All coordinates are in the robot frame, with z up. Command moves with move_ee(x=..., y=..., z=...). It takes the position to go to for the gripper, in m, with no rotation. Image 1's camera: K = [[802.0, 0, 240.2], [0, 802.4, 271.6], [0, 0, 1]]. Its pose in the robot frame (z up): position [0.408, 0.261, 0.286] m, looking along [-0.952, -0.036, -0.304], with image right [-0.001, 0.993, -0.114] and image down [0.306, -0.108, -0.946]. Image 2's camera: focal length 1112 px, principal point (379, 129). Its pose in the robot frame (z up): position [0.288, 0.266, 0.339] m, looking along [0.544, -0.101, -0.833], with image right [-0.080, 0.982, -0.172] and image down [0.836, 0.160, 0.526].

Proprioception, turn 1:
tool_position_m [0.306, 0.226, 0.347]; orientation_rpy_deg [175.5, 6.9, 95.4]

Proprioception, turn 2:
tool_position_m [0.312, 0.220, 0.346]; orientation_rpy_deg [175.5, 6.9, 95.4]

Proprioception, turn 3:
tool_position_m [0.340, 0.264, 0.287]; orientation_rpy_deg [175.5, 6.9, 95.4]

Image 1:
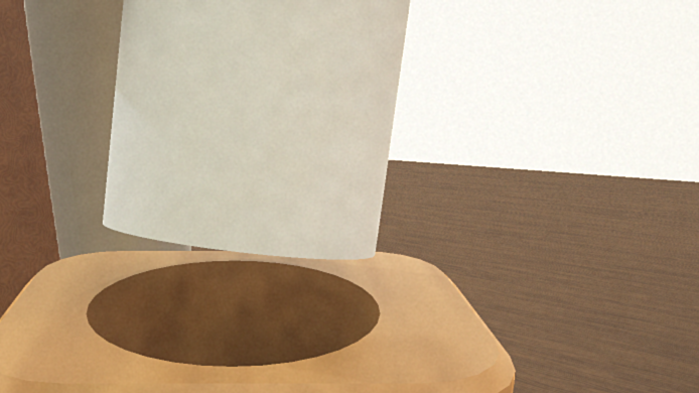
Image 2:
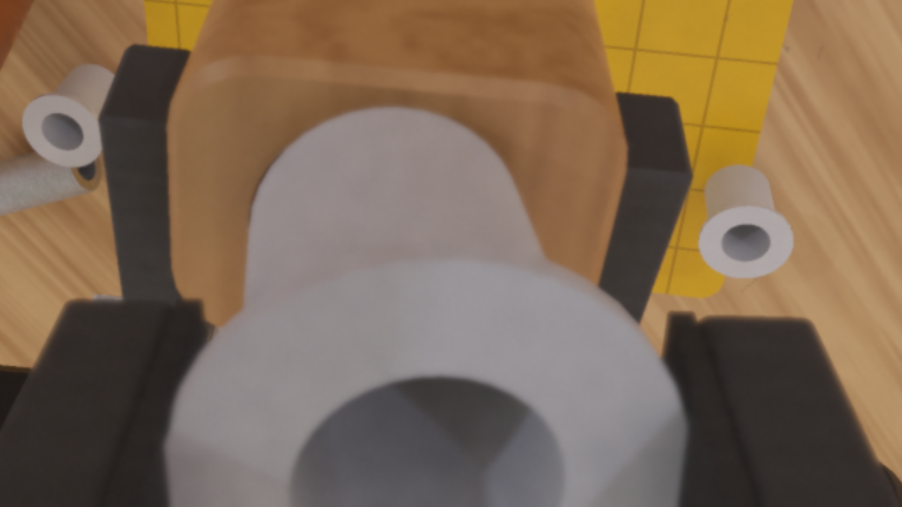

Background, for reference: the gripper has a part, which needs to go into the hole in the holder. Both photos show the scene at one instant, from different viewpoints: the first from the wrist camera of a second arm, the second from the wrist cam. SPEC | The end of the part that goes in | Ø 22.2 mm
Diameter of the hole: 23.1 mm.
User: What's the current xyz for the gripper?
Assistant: [0.340, 0.264, 0.287]
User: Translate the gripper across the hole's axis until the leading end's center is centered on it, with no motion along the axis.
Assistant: move_ee(x=0.344, y=0.264, z=0.287)
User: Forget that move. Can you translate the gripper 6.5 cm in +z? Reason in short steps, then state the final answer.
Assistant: Now at [0.340, 0.264, 0.287]
Move by [0.000, 0.000, 0.065]
x: 0.340 + 0.000 = 0.340
y: 0.264 + 0.000 = 0.264
z: 0.287 + 0.065 = 0.352
So: move_ee(x=0.340, y=0.264, z=0.352)
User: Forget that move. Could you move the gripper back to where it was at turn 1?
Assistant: move_ee(x=0.306, y=0.226, z=0.347)
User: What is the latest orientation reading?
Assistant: [175.5, 6.9, 95.4]
